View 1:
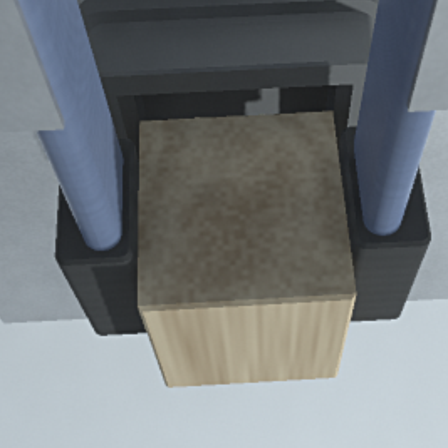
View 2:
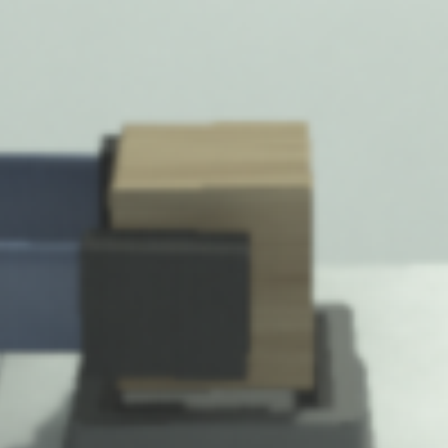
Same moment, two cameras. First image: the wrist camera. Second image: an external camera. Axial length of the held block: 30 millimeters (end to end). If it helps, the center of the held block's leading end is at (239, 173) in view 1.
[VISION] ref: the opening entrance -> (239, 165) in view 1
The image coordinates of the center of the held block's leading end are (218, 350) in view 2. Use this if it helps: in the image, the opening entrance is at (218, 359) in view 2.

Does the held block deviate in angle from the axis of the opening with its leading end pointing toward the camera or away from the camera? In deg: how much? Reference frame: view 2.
0°
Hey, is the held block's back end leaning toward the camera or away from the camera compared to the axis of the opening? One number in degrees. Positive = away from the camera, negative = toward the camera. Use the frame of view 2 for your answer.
0
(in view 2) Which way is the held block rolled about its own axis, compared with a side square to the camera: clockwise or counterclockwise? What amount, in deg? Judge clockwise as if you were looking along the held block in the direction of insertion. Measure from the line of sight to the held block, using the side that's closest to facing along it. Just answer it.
2° clockwise
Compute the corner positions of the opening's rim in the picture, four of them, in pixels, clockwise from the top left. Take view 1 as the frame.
(133, 105), (337, 95), (323, 213), (161, 222)
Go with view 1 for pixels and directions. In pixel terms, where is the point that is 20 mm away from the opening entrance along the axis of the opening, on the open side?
(245, 275)
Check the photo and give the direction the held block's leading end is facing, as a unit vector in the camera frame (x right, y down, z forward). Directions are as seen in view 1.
[-0.06, -0.91, 0.41]
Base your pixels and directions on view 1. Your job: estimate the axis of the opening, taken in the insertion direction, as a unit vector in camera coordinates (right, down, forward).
[-0.06, -0.91, 0.41]
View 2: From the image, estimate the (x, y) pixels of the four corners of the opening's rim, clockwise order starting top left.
(125, 319), (314, 316), (320, 403), (112, 406)
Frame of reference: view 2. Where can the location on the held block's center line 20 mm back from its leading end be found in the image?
(215, 222)
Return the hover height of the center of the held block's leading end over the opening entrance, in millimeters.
2
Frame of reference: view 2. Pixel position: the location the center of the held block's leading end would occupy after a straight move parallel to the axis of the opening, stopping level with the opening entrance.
(218, 359)
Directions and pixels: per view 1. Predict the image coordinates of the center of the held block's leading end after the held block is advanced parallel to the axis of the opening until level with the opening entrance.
(239, 166)
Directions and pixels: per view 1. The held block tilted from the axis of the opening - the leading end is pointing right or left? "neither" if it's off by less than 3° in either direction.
neither
